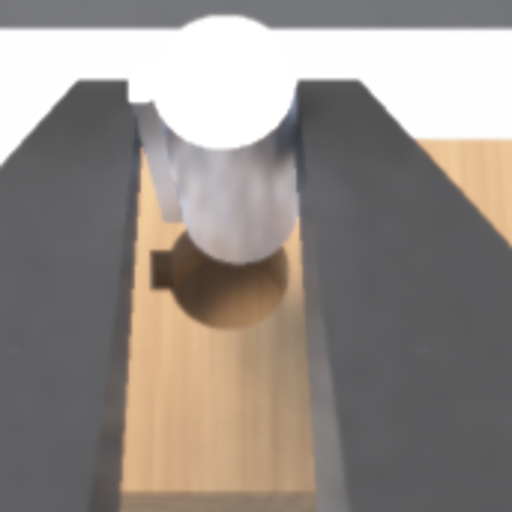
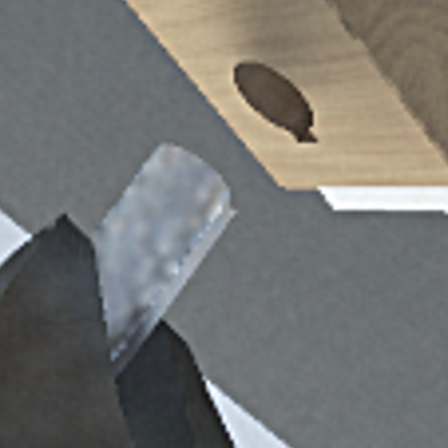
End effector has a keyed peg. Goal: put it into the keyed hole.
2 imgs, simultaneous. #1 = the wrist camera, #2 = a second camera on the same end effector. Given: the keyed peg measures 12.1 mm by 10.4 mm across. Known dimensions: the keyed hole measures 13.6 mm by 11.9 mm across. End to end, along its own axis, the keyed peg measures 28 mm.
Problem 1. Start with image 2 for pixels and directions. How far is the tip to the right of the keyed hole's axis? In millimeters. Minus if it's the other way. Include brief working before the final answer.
Tip at [192, 174], keyed hole at [272, 97]
Gap along the axis ≈ 14.0 mm
Pushed straight in, it lands at [262, 92]
Its miss has a component of 11.3 px to the left
Scale that way ≈ 8.26 px/mm
Offset = 11.3 / 8.26 = 1.4 mm
So: -1.4
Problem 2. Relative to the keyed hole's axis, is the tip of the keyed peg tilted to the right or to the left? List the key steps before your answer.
Tip at [192, 174]
10 mm back along its center line: [144, 239]
If it were straight, that would be at [140, 235]
The difference has a component of 5.8 px to the right
At about 8.63 px/mm, that's 5.8 / 8.63 = 0.7 mm
Its back end leans asin(0.7 / 10) = 4° that way, so its tip points to the left
So: Left
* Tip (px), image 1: [240, 206]
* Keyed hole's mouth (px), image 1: [228, 270]
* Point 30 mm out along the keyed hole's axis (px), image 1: [230, 146]
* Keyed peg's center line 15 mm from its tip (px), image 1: [232, 145]
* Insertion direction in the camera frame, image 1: [0.00, 0.44, 0.90]
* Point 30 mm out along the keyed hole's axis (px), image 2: [117, 280]
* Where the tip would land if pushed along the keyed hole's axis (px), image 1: [238, 259]
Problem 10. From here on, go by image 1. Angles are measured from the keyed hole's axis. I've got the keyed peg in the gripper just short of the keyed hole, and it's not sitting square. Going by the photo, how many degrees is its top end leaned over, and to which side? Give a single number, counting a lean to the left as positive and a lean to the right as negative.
3°
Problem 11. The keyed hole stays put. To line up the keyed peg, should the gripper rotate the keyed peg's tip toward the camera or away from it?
Rotate the tip 2° toward the camera.
